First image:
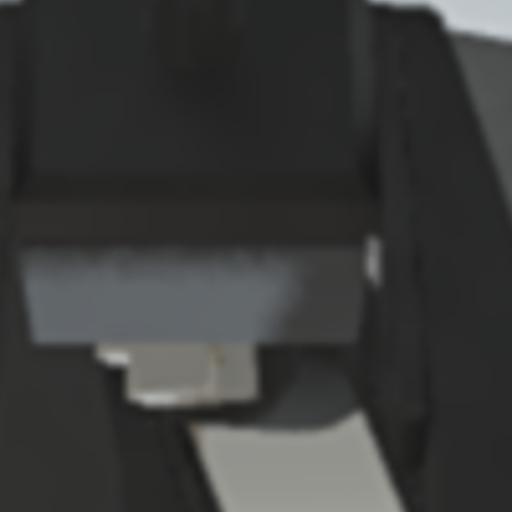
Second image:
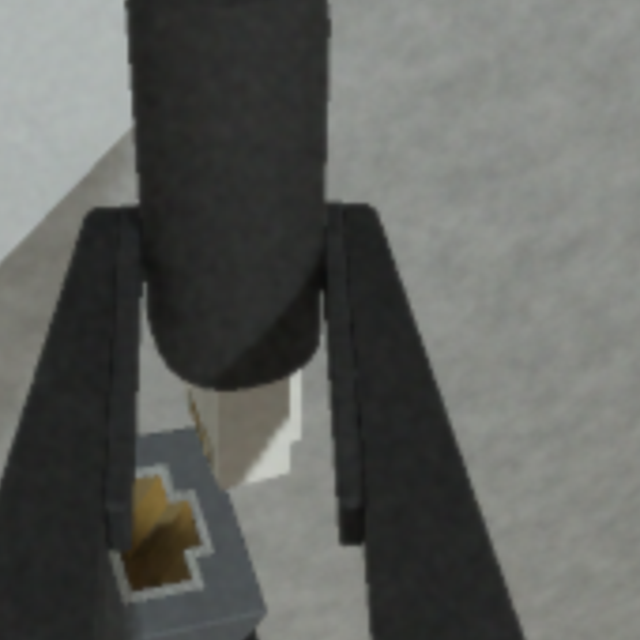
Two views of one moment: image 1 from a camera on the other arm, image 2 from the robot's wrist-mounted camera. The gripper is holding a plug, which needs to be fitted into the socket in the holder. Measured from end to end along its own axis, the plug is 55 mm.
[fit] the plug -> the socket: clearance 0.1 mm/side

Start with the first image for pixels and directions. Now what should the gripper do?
Tilt the plug's tail end 14.5° to the left and 17.6° toward the viewer, pivoting on its tip. Roll it 2.6° anticlockwise, as seen from its tail end. Move the plug 2 mm to the right. Then push it straight in.
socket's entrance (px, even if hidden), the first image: [196, 195]
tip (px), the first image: [164, 317]
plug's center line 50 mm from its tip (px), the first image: [300, 350]
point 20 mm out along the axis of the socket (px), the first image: [196, 307]
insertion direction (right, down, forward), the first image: [0.00, -0.49, -0.87]
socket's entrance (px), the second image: [145, 532]
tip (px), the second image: [235, 436]
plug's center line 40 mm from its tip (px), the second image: [228, 106]
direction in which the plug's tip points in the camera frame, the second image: [0.00, 0.73, 0.68]
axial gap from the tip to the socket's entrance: 22 mm
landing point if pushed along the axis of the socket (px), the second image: [167, 529]
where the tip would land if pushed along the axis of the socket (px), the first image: [160, 197]
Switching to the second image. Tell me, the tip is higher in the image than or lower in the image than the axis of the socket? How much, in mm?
higher, 1 mm
